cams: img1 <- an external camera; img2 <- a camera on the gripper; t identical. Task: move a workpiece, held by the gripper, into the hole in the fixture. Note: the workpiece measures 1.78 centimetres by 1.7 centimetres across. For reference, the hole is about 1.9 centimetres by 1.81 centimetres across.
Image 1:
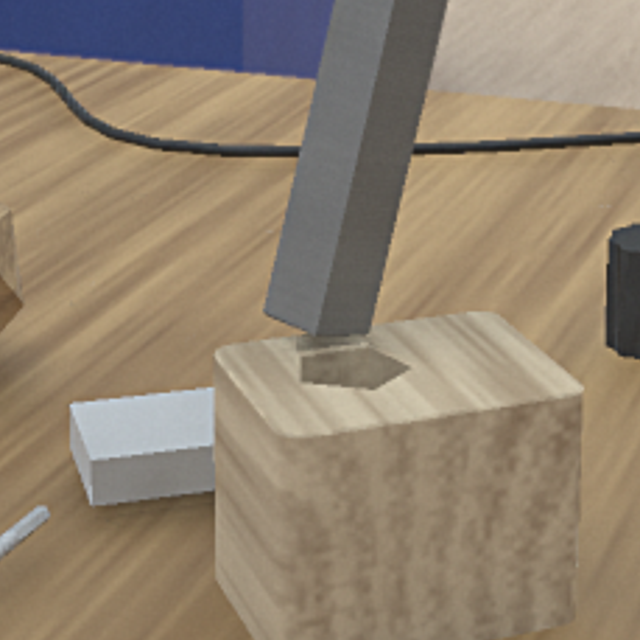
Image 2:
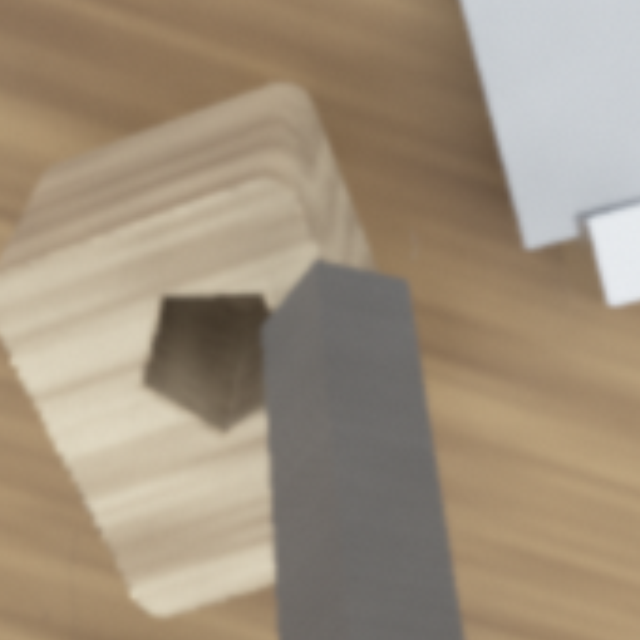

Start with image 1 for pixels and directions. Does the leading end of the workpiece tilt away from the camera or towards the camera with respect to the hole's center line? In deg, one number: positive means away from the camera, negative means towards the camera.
-5
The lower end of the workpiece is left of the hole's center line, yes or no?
yes
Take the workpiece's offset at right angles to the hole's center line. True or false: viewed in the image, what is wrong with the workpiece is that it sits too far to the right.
False
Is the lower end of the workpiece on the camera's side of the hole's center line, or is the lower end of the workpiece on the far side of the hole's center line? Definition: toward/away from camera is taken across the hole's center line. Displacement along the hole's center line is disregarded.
far side
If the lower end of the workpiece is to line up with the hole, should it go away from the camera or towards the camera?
towards
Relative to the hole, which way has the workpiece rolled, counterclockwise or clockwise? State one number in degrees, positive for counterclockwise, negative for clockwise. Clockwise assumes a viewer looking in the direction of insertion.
-20
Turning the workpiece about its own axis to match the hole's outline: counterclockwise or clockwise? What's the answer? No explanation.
counterclockwise
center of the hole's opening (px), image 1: (351, 365)
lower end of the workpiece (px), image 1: (315, 321)
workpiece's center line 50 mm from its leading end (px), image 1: (384, 29)
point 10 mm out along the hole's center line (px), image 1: (351, 305)
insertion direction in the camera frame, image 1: [-0.03, 0.98, 0.21]
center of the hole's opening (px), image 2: (217, 360)
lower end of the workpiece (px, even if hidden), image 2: (342, 319)
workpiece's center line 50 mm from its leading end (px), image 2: (375, 623)
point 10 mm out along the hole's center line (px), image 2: (210, 396)
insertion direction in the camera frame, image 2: [0.01, -0.51, 0.86]
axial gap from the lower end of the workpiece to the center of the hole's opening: 1.8 mm
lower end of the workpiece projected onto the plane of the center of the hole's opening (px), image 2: (342, 313)
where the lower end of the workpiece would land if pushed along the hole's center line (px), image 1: (315, 332)
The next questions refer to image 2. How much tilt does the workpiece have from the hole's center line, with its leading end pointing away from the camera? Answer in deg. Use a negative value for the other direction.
-12
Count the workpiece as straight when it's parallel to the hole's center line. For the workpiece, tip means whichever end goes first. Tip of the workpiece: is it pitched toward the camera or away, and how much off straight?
Toward, 12°
